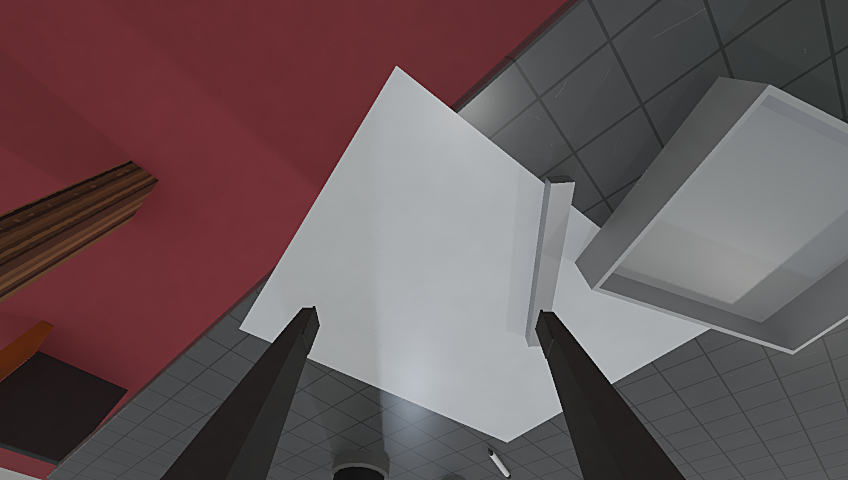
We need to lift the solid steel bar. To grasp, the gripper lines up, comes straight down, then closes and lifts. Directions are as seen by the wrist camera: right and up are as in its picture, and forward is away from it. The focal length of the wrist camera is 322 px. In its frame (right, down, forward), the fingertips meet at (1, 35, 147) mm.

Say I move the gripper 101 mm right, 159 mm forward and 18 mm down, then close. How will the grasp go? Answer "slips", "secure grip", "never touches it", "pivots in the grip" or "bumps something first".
secure grip

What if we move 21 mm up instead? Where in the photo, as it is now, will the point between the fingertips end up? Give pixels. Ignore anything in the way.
(427, 271)

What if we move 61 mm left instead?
(293, 317)
